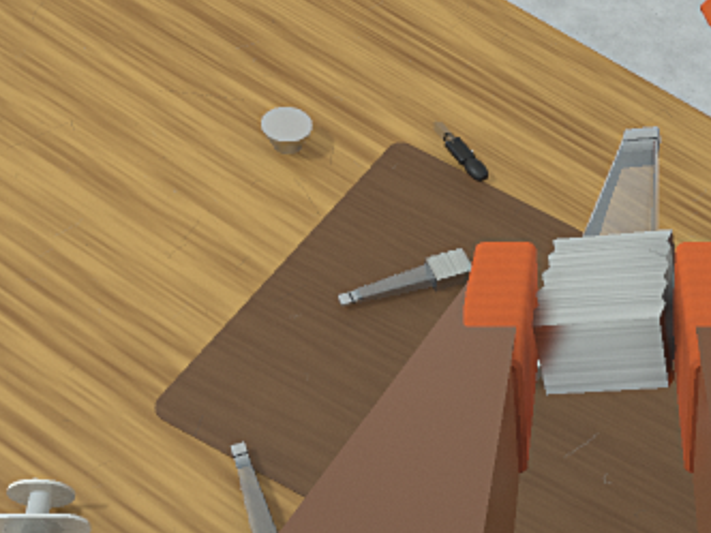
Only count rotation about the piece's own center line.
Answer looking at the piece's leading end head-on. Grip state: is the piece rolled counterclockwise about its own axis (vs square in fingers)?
No
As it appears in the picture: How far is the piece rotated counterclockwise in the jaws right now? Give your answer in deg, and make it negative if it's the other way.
8
